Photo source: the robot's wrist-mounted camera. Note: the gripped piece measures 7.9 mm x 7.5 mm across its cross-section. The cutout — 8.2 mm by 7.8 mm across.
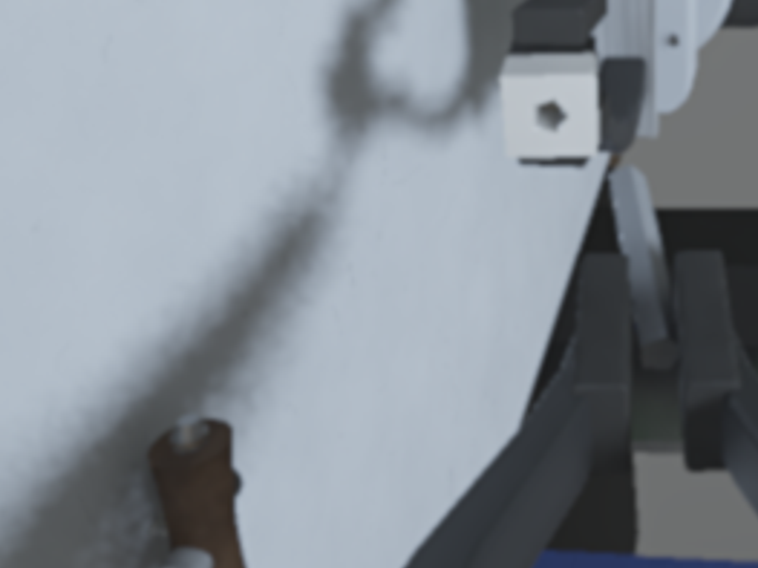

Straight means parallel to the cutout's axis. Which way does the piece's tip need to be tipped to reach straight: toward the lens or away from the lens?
Away from the lens, by 7°.
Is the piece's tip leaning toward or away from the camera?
It's leaning toward the camera.
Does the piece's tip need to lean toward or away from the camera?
It needs to lean away from the camera.
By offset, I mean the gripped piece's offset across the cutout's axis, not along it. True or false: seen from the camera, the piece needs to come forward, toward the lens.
True
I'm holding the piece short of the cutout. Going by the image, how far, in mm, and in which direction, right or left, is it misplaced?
18.2 mm, right
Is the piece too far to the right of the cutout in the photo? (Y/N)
Y
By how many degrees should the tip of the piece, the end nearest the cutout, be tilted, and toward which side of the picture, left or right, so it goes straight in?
8° to the right
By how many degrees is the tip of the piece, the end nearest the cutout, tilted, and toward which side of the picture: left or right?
8° to the left
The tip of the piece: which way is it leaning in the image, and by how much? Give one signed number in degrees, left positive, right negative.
8°
